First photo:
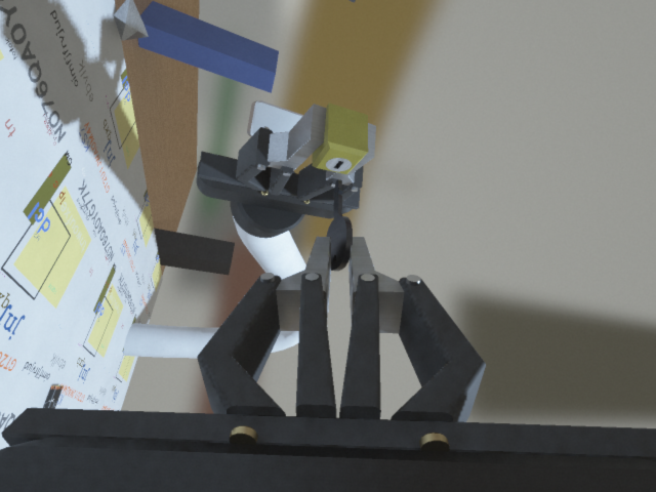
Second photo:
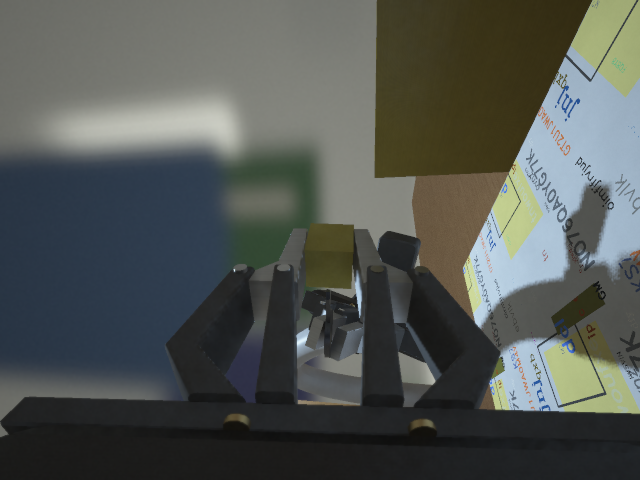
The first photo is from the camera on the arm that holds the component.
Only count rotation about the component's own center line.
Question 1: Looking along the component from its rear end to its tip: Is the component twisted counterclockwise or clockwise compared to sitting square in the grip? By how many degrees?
clockwise, 24°
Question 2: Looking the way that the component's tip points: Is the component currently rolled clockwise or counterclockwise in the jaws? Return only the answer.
clockwise
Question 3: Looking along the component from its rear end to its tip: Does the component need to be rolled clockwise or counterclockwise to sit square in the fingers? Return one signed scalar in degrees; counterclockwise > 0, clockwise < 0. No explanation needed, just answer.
24
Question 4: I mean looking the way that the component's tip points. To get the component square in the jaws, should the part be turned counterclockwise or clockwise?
counterclockwise
